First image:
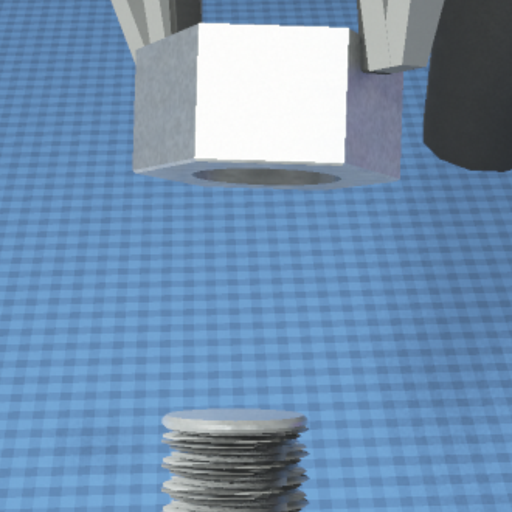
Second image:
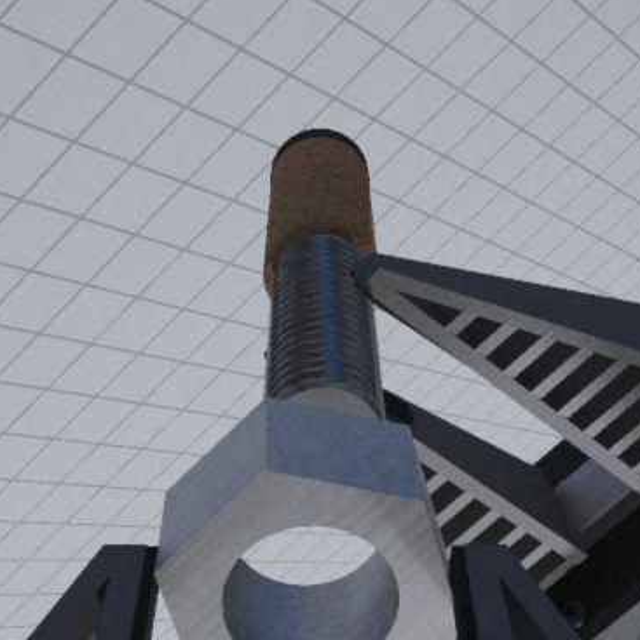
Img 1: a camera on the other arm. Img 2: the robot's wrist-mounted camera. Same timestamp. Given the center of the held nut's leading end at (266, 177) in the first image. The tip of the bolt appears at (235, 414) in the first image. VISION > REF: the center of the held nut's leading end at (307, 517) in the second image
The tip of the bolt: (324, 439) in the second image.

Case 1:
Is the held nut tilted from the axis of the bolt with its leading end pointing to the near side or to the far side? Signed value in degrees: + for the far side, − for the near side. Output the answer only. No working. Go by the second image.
+1
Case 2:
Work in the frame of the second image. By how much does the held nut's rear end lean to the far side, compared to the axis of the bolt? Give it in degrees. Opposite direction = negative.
-1
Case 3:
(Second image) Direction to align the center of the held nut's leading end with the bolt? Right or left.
Right
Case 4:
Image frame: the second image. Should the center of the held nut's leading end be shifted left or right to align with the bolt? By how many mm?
2 mm right
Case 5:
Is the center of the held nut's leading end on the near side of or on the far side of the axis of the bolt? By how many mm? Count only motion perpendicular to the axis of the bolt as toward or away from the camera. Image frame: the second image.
7 mm to the near side
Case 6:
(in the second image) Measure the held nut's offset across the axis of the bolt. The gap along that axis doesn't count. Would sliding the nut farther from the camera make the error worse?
No
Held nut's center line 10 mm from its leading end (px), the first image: (269, 86)
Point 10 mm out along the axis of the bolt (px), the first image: (235, 319)
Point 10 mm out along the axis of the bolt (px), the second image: (324, 485)
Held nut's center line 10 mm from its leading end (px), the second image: (309, 578)
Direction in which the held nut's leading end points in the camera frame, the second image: [-0.05, -0.30, 0.95]
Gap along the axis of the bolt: 26 mm
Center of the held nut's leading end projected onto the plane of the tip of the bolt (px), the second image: (307, 392)
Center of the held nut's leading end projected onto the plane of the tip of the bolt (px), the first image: (265, 409)
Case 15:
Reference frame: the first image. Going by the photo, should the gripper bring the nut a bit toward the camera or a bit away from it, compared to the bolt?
A bit toward the camera, 6 mm.
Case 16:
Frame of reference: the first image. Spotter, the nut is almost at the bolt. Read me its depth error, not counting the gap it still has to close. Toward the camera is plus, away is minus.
-6 mm
